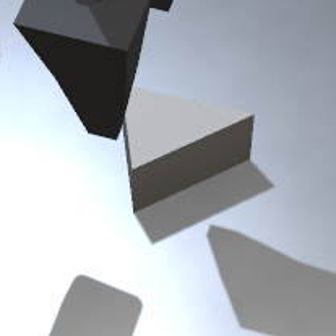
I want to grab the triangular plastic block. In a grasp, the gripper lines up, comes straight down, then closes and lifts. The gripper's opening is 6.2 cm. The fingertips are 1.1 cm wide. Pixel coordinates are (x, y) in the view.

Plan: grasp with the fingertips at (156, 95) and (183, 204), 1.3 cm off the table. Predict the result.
It's held firmly, and lifts cleanly.
